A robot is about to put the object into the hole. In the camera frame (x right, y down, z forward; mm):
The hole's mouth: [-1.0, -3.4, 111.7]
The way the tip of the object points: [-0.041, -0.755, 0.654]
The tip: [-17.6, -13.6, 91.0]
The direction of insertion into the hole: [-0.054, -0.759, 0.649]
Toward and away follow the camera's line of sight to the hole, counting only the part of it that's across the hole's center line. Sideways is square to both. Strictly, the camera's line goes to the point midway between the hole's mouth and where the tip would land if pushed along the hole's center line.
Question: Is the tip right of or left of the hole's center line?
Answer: Left

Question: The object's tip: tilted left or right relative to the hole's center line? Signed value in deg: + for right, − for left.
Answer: 1

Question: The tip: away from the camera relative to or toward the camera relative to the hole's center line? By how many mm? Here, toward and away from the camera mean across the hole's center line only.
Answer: 21 mm toward

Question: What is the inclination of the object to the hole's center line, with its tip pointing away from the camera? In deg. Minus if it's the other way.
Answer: 0
